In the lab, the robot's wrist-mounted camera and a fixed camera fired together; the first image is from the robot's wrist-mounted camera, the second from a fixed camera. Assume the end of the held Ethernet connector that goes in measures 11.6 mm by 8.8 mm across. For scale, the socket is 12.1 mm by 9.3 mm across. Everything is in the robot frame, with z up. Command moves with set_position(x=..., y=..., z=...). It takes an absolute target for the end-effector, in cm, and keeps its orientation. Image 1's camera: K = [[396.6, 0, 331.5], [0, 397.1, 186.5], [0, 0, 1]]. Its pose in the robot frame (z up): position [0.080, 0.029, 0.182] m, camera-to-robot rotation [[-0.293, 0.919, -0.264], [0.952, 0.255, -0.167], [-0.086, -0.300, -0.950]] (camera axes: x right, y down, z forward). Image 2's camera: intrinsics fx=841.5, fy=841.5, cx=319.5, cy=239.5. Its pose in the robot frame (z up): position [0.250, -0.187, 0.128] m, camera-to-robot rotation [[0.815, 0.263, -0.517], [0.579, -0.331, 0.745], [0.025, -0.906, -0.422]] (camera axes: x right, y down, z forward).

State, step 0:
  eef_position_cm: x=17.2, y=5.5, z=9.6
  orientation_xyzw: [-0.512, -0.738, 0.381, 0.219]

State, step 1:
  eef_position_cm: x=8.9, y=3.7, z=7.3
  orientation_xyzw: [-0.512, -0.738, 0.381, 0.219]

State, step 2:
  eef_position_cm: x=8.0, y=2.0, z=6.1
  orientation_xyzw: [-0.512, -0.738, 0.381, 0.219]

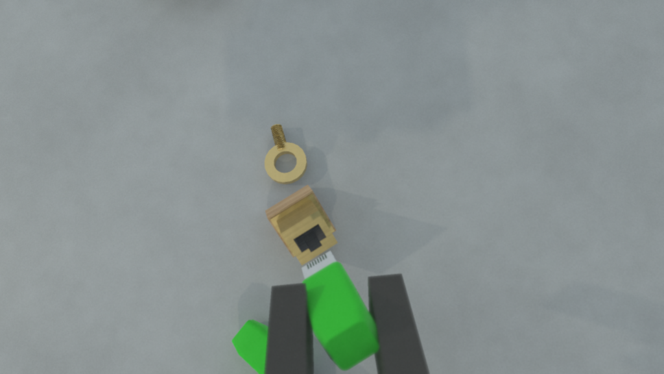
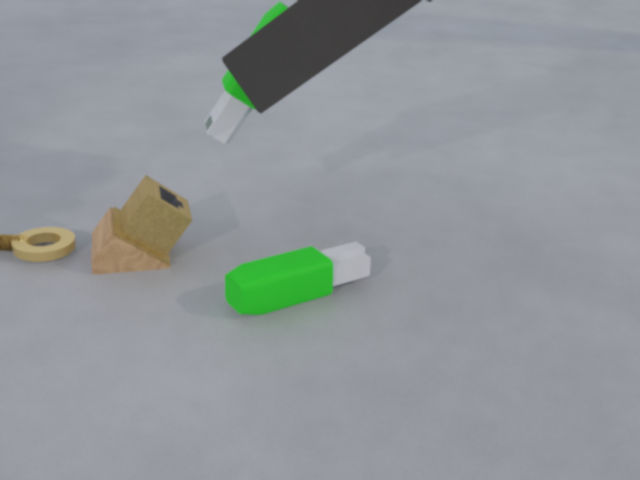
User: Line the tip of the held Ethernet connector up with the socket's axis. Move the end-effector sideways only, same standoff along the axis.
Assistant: set_position(x=7.9, y=2.1, z=6.1)

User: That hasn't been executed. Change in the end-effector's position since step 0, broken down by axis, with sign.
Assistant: x=-9.2, y=-3.5, z=-3.5

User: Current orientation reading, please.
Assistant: [-0.512, -0.738, 0.381, 0.219]

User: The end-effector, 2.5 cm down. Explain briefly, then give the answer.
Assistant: Now at x=8.0, y=2.0, z=6.1
Move by x=0.0, y=0.0, z=-2.5
x: 8.0 + 0.0 = 8.0
y: 2.0 + 0.0 = 2.0
z: 6.1 - 2.5 = 3.6
So: set_position(x=8.0, y=2.0, z=3.6)
